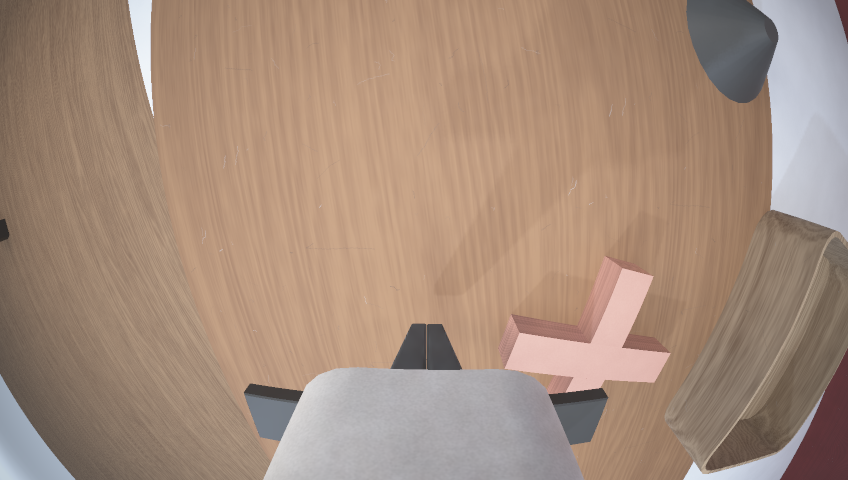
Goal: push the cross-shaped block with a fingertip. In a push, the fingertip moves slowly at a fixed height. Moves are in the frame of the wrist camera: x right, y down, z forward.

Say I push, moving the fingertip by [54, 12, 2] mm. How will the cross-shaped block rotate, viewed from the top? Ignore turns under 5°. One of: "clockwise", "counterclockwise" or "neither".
neither

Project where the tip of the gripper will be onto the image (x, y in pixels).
[537, 345]
